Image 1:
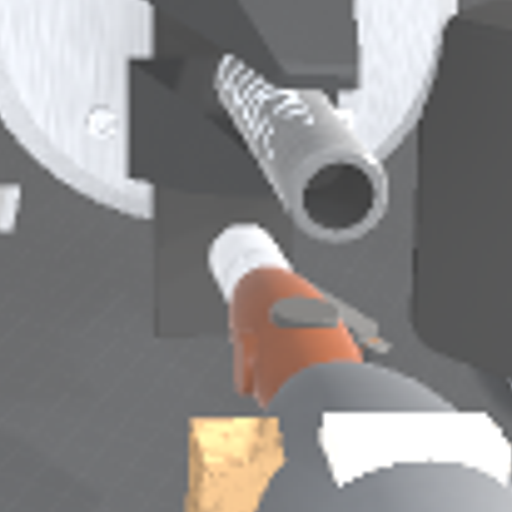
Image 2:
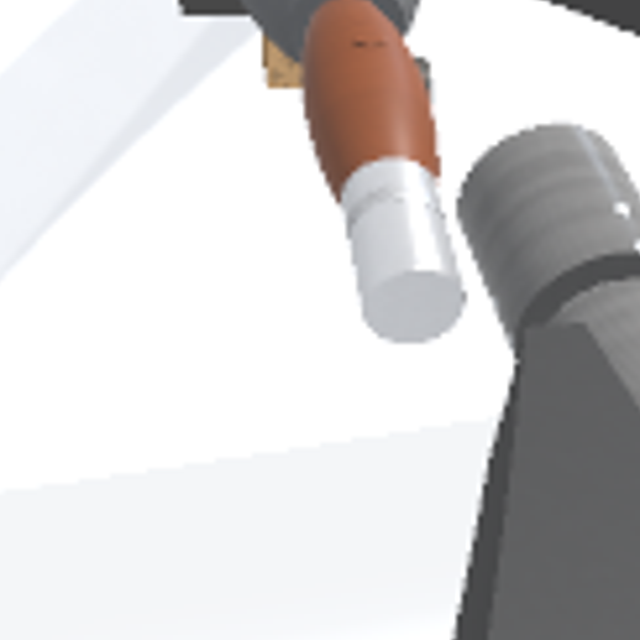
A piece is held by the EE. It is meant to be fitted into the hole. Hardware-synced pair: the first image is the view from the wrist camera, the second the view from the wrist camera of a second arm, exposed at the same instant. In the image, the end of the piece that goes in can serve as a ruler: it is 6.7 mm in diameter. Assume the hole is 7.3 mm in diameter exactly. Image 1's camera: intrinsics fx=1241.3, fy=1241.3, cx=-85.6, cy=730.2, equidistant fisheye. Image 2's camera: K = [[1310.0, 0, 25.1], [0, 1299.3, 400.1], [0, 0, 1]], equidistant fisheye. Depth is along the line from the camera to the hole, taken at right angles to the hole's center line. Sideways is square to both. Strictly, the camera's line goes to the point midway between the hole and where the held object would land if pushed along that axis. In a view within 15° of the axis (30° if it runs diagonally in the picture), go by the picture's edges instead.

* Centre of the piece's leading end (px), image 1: [242, 255]
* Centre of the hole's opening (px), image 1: [338, 196]
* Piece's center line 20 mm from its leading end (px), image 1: [288, 339]
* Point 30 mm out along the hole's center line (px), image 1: [437, 353]
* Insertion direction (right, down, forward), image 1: [0.02, -0.74, 0.67]
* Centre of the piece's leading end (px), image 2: [414, 308]
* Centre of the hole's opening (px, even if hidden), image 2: [538, 191]
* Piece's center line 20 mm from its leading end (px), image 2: [371, 125]
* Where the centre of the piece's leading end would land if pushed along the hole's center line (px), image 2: [416, 312]
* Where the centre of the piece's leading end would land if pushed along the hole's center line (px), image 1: [242, 254]
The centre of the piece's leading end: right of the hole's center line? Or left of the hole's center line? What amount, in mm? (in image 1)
11.2 mm left
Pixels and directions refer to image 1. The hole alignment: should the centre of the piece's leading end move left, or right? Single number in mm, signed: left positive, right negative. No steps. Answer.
-11.2
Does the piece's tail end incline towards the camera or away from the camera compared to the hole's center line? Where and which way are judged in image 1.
Towards
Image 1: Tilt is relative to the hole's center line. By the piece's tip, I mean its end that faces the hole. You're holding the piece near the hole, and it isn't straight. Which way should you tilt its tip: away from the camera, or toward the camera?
toward
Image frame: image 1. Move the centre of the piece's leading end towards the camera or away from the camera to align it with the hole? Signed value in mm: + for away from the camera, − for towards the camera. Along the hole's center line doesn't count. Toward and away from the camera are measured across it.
-0.8
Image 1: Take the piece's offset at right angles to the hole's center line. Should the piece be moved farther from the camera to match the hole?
No
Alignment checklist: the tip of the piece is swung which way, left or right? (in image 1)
left
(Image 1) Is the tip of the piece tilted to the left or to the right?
The tip is tilted to the left.
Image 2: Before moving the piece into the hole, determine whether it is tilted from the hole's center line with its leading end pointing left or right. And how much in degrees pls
5° left
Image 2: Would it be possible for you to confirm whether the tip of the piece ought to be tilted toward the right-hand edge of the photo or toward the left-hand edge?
It ought to be tilted toward the right-hand edge.
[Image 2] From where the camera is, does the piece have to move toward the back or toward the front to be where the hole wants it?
front
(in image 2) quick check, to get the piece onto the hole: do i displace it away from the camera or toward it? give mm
toward the camera, 5.5 mm
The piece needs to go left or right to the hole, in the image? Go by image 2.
Right
